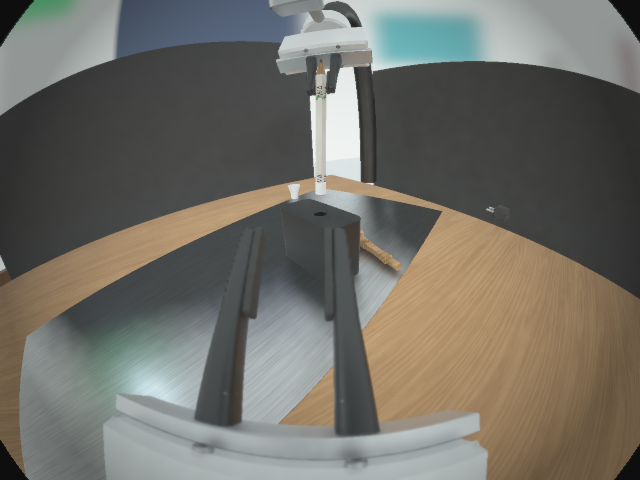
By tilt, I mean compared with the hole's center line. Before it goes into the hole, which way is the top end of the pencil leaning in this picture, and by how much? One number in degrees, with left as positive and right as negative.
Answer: -3°
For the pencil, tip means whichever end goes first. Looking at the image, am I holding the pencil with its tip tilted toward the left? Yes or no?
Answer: Yes
